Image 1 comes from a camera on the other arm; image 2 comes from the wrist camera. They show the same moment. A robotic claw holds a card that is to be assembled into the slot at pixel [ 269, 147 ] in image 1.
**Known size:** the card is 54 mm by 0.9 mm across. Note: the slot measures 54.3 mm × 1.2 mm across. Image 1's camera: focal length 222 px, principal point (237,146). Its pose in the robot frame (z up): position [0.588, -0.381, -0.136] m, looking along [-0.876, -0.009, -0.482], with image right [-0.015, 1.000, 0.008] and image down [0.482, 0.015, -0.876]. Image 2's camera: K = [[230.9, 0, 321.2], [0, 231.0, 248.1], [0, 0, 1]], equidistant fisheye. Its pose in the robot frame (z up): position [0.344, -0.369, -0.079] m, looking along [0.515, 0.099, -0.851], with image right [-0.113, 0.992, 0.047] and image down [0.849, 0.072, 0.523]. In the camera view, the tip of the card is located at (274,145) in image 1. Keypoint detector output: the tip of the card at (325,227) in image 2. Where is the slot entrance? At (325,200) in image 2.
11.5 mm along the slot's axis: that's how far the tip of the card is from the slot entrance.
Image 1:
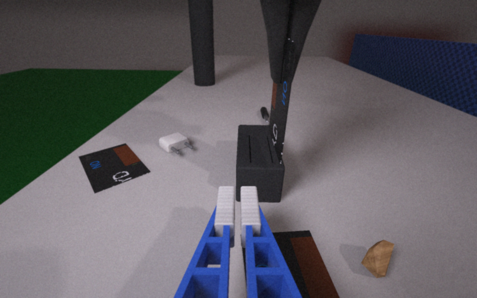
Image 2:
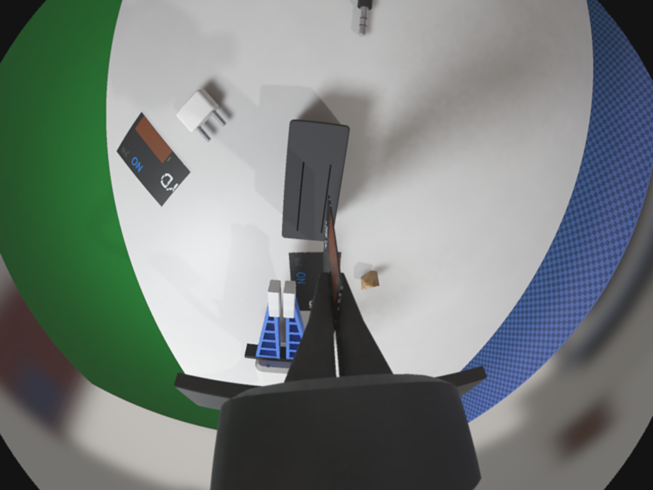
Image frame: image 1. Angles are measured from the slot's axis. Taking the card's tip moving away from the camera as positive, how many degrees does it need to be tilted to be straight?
-4.6°

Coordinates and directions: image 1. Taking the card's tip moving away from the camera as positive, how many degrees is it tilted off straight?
4.6°

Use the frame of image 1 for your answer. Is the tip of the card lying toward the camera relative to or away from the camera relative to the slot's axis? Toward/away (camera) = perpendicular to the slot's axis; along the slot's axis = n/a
toward

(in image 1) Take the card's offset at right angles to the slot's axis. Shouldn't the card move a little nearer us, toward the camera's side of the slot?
No

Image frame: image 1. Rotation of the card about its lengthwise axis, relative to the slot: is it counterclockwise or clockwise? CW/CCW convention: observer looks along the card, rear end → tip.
counterclockwise

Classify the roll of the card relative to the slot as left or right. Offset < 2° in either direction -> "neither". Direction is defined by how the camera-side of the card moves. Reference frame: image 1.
right

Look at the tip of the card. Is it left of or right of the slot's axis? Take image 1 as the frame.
right

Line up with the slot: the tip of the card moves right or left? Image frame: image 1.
left
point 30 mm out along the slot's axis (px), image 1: (272,118)
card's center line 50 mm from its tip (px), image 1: (280,89)
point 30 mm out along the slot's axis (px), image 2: (328,216)
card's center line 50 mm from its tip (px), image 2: (329,274)
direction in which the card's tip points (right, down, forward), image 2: [-0.03, -0.59, 0.81]
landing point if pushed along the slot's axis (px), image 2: (324,221)
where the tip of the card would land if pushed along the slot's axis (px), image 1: (273,156)
